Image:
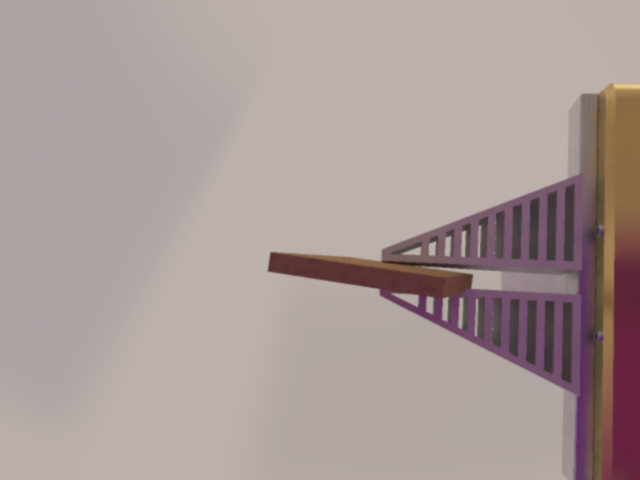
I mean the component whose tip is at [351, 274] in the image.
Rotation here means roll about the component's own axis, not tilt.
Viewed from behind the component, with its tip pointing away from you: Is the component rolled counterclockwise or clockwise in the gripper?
counterclockwise

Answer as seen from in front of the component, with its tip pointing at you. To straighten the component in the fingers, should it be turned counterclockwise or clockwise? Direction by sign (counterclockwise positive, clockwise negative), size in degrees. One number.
6

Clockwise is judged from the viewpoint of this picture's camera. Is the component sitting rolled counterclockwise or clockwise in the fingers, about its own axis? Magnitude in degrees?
clockwise, 6°

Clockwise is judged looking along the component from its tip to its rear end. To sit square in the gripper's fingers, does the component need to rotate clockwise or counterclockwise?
counterclockwise
